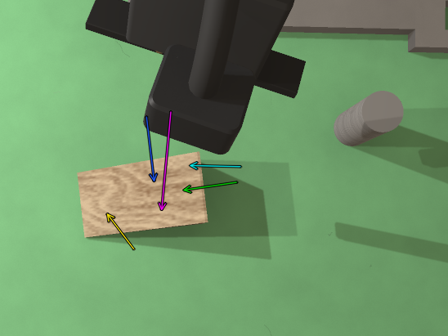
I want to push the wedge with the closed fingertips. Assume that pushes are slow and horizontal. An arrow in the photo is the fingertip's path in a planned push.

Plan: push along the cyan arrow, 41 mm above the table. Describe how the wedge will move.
It slides, and turns counterclockwise by about 10° (seen from above).
